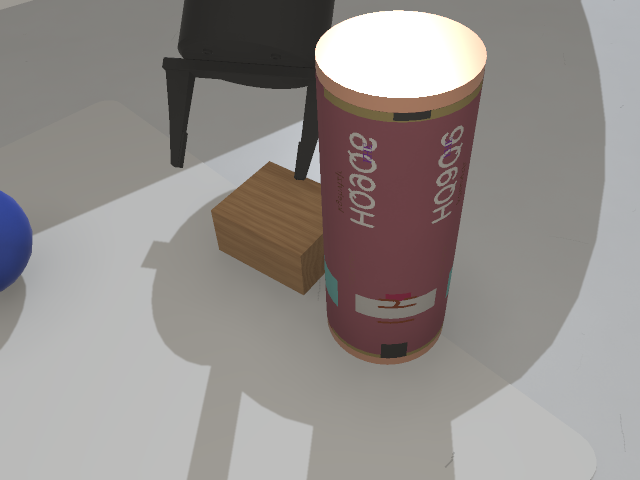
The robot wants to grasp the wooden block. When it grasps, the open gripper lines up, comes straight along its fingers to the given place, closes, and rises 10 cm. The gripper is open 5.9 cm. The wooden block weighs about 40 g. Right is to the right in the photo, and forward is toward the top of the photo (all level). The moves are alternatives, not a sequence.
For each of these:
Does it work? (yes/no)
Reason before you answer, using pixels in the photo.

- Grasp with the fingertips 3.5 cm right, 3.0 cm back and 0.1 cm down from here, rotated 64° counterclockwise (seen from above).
Open fingertips: (265, 251) and (343, 180)
Their height above the table: 3.0 cm
Way in: clear.
Between the pads: nothing. They close 0.1 cm to the side of it.
Answer: no

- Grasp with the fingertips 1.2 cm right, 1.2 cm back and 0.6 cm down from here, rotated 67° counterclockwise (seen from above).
Open fingertips: (222, 233) and (295, 165)
Their height above the table: 2.5 cm
Way in: clear.
The fingers overlap it by 0.6 cm from their tips.
Width at the pads: 4.4 cm
Once gripped, the pads press on it head-on.
Weight: about 40 g
Center of mass: (285, 225)
The pads can hold that.
Answer: yes
